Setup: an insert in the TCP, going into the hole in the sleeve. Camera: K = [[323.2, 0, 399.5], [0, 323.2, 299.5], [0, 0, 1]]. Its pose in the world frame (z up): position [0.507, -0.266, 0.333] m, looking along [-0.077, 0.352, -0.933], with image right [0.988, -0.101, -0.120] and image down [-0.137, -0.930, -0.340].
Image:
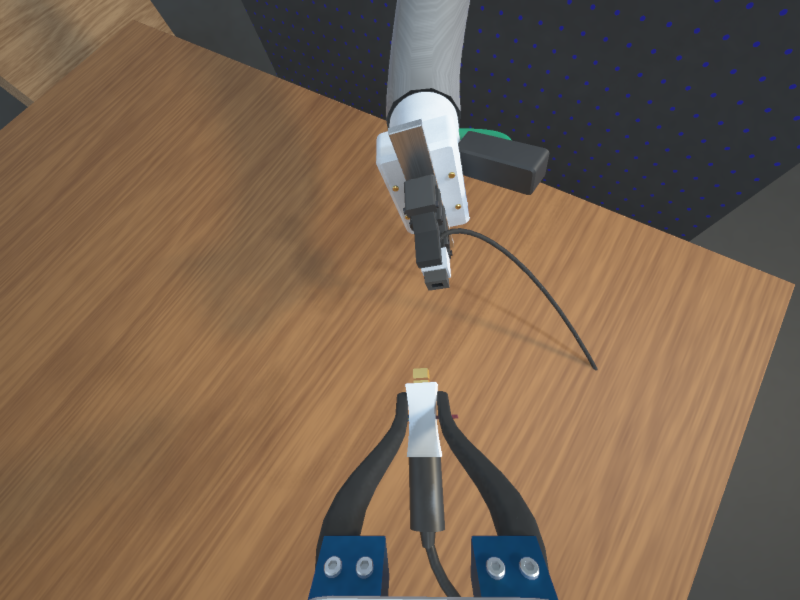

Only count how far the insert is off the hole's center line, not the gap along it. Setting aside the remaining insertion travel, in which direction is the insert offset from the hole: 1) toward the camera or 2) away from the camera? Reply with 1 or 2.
1
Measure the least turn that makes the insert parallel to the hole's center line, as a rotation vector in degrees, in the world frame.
[0, 0, 0]
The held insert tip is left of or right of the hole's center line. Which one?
left
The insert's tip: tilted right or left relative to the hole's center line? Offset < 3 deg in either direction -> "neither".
neither
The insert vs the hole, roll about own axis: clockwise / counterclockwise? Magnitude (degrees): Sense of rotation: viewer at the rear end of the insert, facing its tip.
Can't tell exactly from this view: probably between 14.0 deg clockwise and 19.0 deg counterclockwise. I'd look again from closer, or from another side.
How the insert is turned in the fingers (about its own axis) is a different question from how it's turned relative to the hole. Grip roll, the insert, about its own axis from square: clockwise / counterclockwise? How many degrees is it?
Hard to tell from this view: somewhere between 14.0 deg clockwise and 18.0 deg counterclockwise. I'd look again from closer, or from another side.
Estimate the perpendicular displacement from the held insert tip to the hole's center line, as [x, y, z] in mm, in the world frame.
[11.2, -3.7, -31.1]
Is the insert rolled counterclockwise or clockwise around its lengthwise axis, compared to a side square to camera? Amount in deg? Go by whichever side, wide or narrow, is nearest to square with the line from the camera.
Can't tell exactly from this view: somewhere between 1.0 deg clockwise and 32.0 deg counterclockwise. A closer look or another angle would help.
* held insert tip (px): (421,369)
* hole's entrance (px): (437,285)
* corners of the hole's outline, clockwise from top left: (431,284), (442,282), (443,286), (432,287)
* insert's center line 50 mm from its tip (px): (425,483)
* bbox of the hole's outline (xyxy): [431, 282, 443, 287]
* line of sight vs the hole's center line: 62.4 deg
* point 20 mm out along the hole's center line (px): (439,312)
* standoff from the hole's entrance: 63.1 mm
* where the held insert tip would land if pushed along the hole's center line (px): (416,262)
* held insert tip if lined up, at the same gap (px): (444,380)
